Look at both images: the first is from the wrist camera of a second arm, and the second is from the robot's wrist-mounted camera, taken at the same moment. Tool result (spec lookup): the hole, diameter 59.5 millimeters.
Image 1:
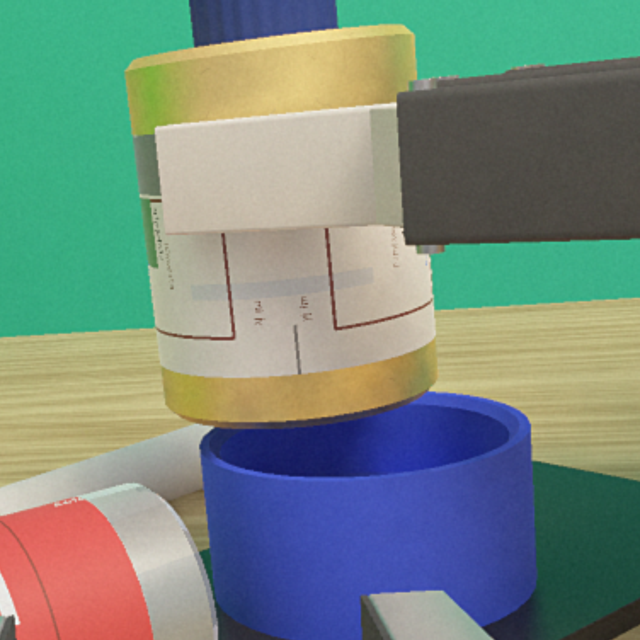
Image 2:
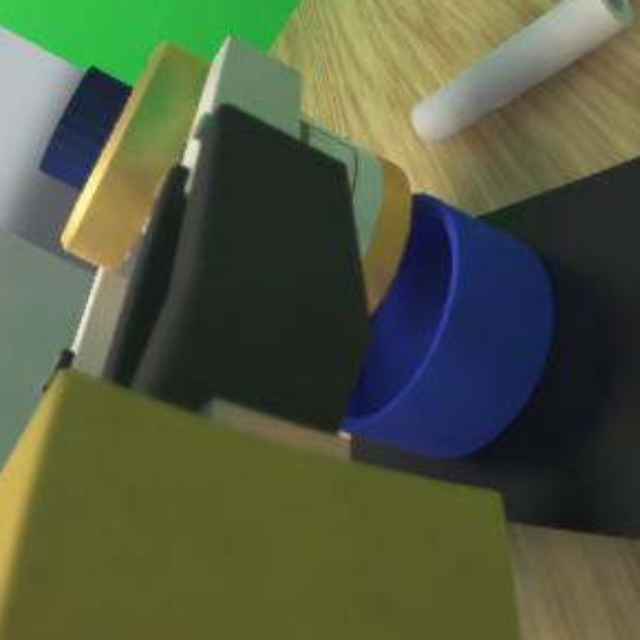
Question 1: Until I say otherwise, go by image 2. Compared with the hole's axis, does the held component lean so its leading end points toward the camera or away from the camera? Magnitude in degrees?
1 deg toward
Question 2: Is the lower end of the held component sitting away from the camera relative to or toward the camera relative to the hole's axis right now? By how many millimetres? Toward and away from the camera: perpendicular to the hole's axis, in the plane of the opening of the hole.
8.7 mm away
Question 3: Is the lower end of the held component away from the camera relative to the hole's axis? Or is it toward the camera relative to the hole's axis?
Away
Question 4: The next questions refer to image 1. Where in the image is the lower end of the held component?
[300, 394]
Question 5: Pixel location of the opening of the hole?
[360, 430]
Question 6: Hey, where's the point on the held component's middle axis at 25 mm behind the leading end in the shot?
[288, 278]
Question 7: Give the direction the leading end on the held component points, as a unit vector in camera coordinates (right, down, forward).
[0.12, 0.97, 0.23]
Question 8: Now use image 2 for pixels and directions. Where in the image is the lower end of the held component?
[351, 260]
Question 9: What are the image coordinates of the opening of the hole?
[372, 308]
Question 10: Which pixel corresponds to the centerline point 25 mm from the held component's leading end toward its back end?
[272, 222]
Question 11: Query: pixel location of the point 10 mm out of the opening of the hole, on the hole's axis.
[341, 295]
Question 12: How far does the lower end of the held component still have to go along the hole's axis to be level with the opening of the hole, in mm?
7.3 mm
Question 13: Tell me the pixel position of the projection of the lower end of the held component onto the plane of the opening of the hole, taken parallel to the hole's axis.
[373, 269]
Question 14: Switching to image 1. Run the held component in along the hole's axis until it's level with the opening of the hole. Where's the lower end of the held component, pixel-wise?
[303, 428]
